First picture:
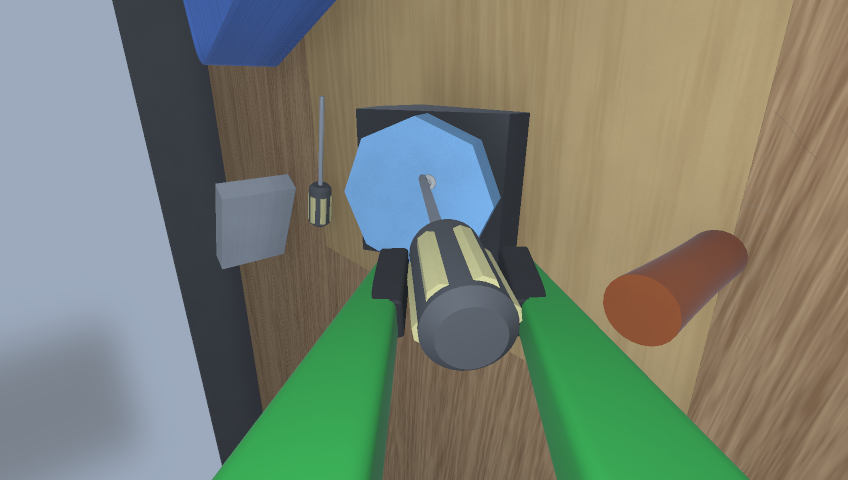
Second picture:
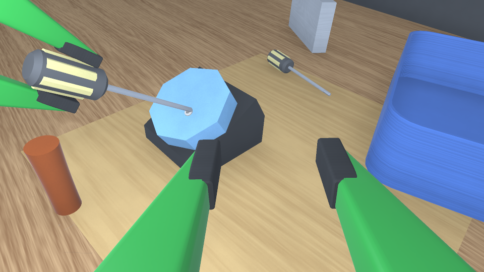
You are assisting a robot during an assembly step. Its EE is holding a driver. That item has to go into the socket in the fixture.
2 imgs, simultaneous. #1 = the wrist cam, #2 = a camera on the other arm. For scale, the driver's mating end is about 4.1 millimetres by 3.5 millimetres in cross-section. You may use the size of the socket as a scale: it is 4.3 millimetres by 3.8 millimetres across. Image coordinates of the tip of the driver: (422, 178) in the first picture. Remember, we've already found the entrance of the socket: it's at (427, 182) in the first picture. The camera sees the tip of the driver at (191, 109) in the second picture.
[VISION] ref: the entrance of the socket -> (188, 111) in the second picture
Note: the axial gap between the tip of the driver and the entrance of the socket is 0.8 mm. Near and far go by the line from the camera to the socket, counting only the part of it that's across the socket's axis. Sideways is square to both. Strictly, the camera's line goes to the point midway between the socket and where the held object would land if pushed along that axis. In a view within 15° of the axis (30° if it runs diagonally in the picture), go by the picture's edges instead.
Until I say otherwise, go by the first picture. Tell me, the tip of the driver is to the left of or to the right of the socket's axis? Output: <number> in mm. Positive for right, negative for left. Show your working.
Tip at (422, 178), socket at (427, 182)
Gap along the axis ≈ 0.8 mm
Pushed straight in, it lands at (423, 177)
Its miss has a component of 4.9 px left
Scale that way ≈ 1.95 px/mm
Offset = 4.9 / 1.95 = 2.5 mm
Answer: -2.5
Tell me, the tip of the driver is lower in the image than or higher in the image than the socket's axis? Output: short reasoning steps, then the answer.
Tip at (422, 178), socket at (427, 182)
Gap along the axis ≈ 0.8 mm
Pushed straight in, it lands at (423, 177)
Its miss has a component of 4.7 px toward the top of the picture
Scale that way ≈ 2.04 px/mm
Offset = 4.7 / 2.04 = 2.3 mm
Answer: higher
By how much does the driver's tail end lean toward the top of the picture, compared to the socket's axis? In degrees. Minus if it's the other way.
-2
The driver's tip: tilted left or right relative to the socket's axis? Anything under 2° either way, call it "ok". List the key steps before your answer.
Tip at (422, 178)
50 mm back along its center line: (433, 212)
If it were straight, that would be at (376, 206)
The difference has a component of 52.2 px right
At about 2.51 px/mm, that's 52.2 / 2.51 = 20.8 mm
Its tail end leans asin(20.8 / 50) = 25° that way, so its tip points left
Answer: left
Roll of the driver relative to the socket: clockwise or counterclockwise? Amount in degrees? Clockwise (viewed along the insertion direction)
Unclear from this view: somewhere between 11° clockwise and 18° counterclockwise. A closer look or another angle would help.
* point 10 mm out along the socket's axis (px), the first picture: (420, 187)
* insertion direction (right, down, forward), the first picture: [0.34, -0.34, 0.88]
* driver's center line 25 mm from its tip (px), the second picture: (168, 103)
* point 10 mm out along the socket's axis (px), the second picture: (182, 105)
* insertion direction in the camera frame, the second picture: [0.32, 0.47, 0.82]
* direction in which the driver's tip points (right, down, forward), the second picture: [0.57, 0.13, 0.81]
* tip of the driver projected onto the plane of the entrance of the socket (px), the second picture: (191, 110)
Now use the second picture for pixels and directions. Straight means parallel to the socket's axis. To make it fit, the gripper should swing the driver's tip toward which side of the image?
Left
